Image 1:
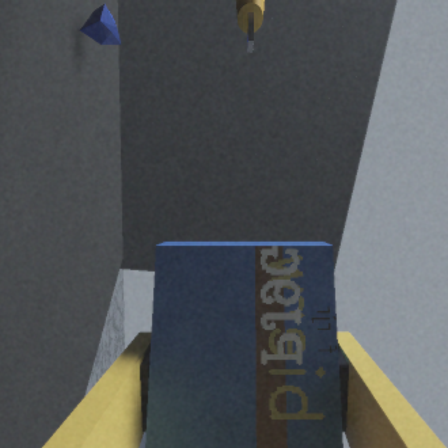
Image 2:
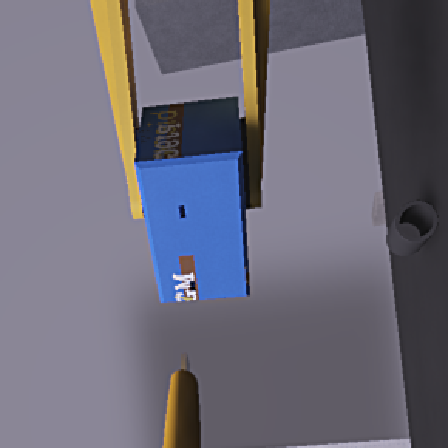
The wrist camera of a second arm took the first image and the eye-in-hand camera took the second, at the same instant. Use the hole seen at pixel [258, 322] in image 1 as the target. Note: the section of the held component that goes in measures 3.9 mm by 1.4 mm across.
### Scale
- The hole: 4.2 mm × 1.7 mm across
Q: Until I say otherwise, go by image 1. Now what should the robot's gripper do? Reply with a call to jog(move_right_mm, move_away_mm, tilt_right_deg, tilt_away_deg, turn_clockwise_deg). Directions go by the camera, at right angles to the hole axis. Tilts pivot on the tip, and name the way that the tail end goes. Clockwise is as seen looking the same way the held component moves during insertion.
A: jog(1.5, 25.7, 0, 0, 5)
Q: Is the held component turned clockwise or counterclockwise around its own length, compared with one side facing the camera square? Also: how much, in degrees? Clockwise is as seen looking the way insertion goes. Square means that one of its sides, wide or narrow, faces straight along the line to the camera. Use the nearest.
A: Unclear from this view: somewhere between 22 degrees clockwise and 17 degrees counterclockwise. A closer look or another angle would help.
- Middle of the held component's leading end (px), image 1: (250, 46)
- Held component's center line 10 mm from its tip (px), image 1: (250, 14)
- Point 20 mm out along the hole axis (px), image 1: (257, 249)
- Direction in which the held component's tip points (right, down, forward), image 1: [0.00, 0.95, -0.33]
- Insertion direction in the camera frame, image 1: [0.00, 0.95, -0.33]
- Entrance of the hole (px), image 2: (193, 286)
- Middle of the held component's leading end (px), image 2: (185, 357)
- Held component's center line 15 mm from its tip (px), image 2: (183, 403)
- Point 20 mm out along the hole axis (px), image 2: (192, 326)
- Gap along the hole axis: 60.9 mm
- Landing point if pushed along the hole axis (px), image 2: (190, 219)
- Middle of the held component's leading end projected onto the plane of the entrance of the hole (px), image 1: (251, 281)
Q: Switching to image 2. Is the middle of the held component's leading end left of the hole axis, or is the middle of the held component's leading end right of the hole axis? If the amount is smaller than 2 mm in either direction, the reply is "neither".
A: neither
